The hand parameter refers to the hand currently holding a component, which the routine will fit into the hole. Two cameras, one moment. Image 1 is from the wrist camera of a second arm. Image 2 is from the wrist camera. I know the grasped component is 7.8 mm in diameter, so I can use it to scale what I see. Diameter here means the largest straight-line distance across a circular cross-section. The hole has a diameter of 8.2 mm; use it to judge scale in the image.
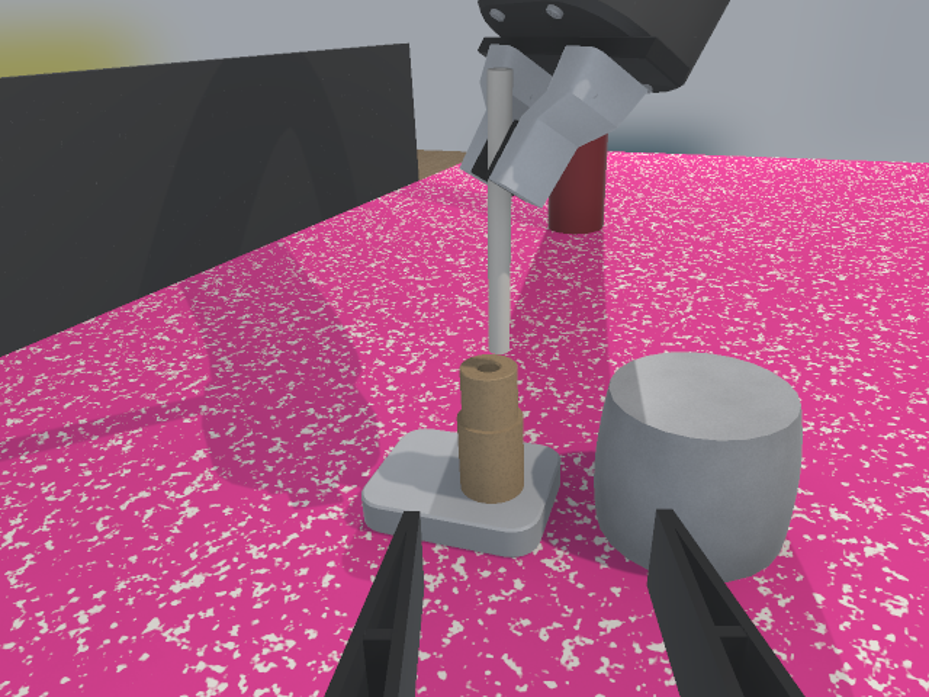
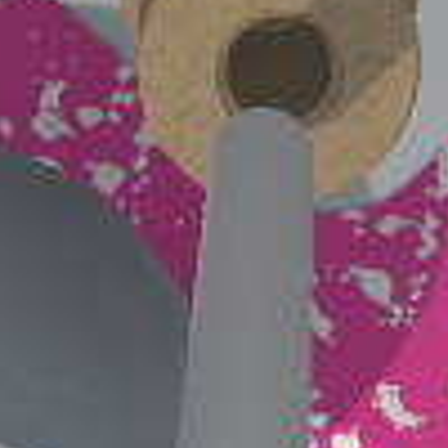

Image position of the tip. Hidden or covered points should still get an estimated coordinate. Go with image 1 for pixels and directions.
(498, 349)
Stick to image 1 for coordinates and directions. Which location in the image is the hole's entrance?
(488, 366)
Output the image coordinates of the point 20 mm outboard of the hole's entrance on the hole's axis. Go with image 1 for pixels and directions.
(486, 316)
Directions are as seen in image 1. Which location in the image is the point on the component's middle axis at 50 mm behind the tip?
(499, 216)
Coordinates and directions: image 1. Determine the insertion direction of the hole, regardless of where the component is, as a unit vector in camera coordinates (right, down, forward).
[0.04, 0.90, 0.43]
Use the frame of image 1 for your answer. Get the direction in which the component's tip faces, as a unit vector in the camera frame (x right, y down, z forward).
[0.01, 0.88, 0.48]
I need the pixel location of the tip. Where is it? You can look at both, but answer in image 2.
(262, 158)
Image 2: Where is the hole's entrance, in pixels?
(279, 74)
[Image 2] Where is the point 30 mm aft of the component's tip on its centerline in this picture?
(249, 351)
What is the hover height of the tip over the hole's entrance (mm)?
6.7 mm
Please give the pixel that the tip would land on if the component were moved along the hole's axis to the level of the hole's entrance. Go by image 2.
(259, 123)
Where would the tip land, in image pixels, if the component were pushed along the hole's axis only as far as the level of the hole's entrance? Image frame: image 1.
(499, 365)
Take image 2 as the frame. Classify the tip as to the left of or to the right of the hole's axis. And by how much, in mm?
left, 1.8 mm
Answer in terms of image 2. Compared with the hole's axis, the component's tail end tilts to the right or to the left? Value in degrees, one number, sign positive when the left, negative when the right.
+3
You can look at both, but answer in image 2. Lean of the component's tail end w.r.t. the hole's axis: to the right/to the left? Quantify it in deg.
left, 3°
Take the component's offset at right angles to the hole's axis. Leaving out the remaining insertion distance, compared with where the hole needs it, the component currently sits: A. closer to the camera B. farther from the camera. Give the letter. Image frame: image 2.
B
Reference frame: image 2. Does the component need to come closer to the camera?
Yes.
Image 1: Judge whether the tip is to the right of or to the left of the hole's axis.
right
